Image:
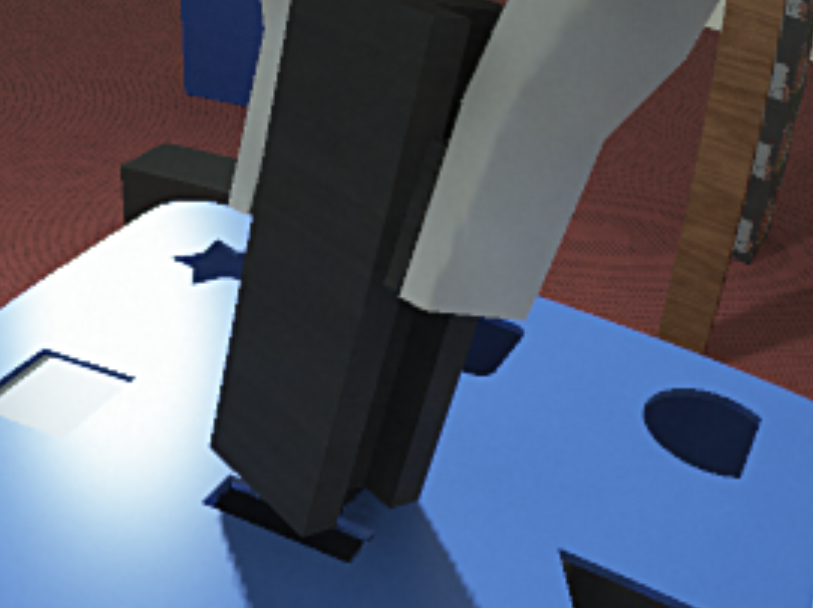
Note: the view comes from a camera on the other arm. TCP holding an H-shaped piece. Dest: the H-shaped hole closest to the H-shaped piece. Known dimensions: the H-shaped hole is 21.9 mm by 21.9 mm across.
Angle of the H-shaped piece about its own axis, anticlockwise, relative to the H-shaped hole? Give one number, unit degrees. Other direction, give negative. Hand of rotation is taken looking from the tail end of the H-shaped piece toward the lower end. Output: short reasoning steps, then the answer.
Across its lower end, its midline runs from (268, 432) to (363, 517)
Matched to the H-shaped hole, that would run from (249, 441) to (381, 507)
So it's rolled about 23° clockwise
Answer: -23
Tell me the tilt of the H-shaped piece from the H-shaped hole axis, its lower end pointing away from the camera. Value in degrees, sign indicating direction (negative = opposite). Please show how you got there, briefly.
If it were straight, the H-shaped piece would be seen about 52° from end-on
It's seen about 56° from end-on
Its tail end leans 56 - 52 = 4° further from the camera, so its lower end points nearer to the camera
Answer: -4
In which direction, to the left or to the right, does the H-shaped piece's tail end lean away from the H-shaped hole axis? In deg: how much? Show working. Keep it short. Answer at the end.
Lower end at (314, 473)
50 mm back along its center line: (399, 135)
If it were straight, that would be at (330, 134)
The difference has a component of 69.8 px to the right
At about 8.7 px/mm, that's 69.8 / 8.7 = 8.0 mm
Its tail end leans asin(8.0 / 50) = 9° that way, so its lower end points to the left
Answer: Right, 9°
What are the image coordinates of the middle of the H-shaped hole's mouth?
(314, 486)
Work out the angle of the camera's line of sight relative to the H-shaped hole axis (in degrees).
51°
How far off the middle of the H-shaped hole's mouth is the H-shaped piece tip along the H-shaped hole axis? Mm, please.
2.5 mm
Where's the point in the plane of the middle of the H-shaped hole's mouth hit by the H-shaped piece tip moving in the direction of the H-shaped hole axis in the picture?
(313, 487)
